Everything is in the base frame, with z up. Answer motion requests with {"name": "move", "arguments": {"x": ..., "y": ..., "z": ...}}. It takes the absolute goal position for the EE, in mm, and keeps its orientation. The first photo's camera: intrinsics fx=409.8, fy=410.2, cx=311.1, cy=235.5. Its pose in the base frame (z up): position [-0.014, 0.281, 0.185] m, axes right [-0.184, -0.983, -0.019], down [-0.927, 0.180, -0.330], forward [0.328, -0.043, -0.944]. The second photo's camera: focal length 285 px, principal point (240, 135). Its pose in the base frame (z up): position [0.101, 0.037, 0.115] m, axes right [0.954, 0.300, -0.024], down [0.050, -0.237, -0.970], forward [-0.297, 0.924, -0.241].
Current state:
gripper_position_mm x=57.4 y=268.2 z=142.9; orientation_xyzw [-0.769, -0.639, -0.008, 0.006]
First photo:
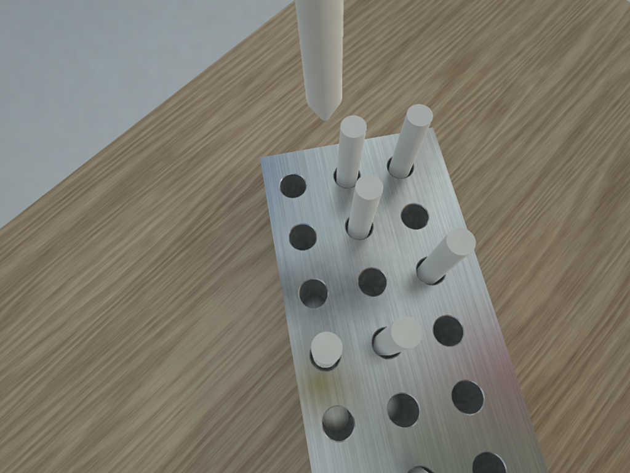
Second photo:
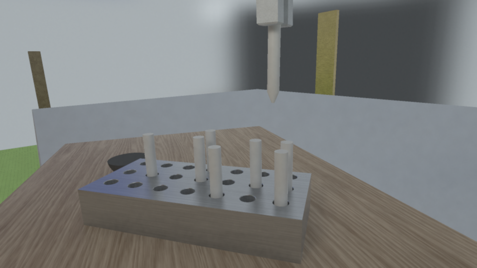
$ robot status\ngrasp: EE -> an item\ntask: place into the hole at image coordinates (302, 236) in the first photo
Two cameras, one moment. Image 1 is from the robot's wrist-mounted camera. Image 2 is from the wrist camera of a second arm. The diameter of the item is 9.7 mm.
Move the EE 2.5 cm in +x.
{"name": "move", "arguments": {"x": 82.4, "y": 268.2, "z": 142.9}}
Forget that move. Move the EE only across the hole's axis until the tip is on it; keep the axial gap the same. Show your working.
Now at x=57.4 y=268.2 z=142.9
Move by x=-11.4 y=11.4 z=0.0
x: 57.4 - 11.4 = 46.0
y: 268.2 + 11.4 = 279.6
z: 142.9 + 0.0 = 142.9
=> {"name": "move", "arguments": {"x": 46.0, "y": 279.6, "z": 142.9}}
